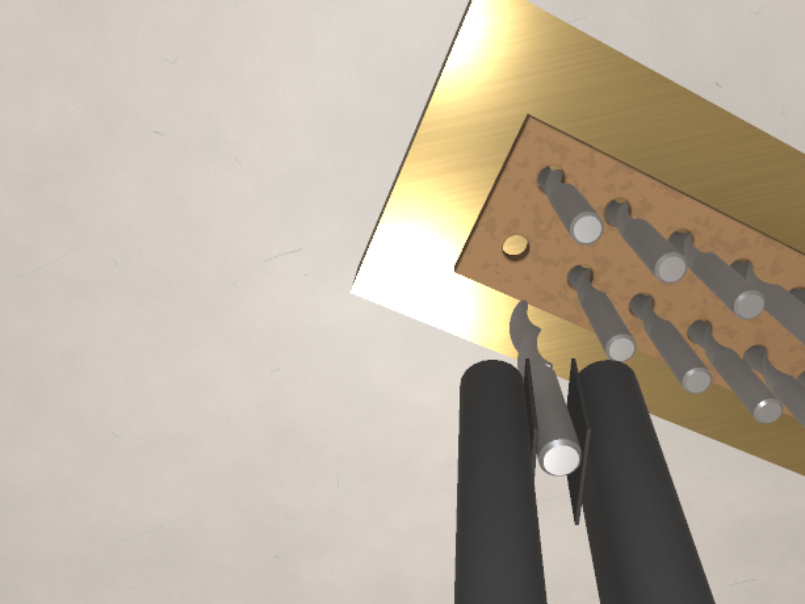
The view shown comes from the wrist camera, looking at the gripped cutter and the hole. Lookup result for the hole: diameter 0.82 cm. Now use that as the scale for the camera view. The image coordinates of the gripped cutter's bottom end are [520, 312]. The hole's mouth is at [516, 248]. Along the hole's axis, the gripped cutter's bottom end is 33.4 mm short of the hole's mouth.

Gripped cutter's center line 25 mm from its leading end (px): [531, 354]
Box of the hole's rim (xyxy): [503, 235, 529, 261]
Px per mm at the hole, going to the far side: 3.1
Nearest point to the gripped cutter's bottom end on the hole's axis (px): [530, 289]
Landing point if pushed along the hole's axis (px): [507, 269]

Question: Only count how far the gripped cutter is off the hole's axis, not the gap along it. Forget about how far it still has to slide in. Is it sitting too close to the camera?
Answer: No

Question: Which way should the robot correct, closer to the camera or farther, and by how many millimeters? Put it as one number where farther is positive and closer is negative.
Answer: -5 mm

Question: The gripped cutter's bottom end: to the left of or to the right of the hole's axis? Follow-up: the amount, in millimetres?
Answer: Left, 5 mm

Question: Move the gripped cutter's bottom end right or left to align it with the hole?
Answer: Right
